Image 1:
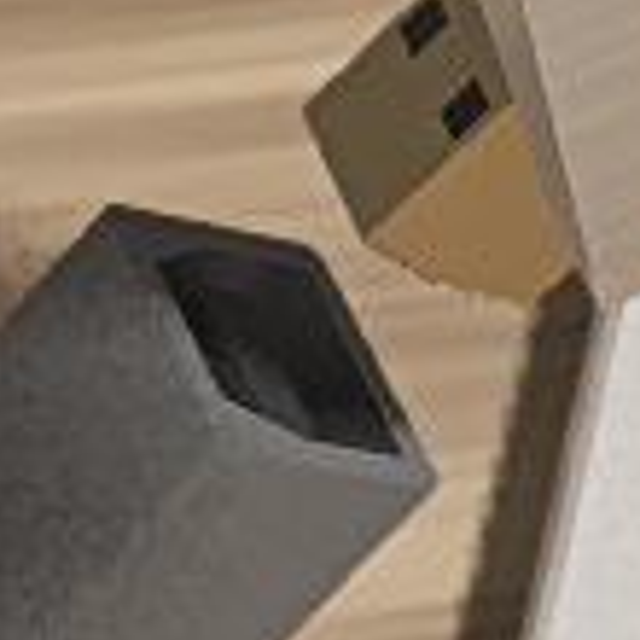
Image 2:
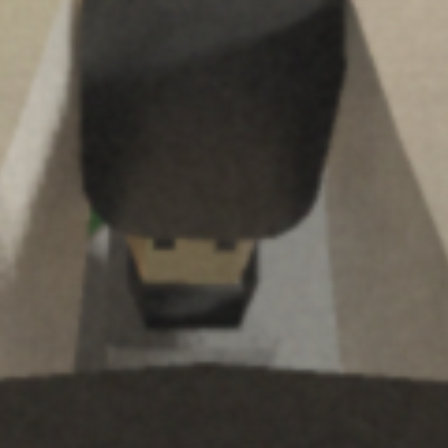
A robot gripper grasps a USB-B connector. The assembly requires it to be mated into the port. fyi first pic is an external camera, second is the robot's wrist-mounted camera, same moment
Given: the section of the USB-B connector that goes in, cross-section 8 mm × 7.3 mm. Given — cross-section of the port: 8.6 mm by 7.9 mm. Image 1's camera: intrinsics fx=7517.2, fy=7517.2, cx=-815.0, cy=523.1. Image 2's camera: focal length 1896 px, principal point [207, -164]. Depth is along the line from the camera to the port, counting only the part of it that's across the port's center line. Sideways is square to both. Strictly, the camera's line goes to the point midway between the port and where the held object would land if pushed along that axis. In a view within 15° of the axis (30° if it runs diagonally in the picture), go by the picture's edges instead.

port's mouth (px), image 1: [272, 345]
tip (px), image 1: [403, 198]
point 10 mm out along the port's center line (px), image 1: [459, 146]
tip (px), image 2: [191, 228]
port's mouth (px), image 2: [192, 270]
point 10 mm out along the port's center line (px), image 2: [193, 208]
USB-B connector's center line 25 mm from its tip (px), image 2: [212, 16]
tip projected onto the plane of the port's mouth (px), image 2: [190, 272]
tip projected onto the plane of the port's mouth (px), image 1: [267, 342]

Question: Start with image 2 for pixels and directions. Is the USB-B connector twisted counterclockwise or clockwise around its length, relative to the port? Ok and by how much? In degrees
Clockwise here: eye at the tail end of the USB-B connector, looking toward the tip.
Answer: 0.0 degrees

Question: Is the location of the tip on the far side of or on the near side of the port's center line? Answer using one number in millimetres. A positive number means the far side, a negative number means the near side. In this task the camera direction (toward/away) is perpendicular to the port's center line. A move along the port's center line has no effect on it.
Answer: -0.2

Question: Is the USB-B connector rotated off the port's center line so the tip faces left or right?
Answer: left

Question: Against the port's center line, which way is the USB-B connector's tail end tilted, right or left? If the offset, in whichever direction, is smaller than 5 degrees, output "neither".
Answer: neither

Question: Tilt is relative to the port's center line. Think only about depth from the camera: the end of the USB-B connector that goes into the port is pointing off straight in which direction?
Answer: Toward the camera

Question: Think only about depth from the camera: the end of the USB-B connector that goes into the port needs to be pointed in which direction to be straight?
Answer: Away from the camera
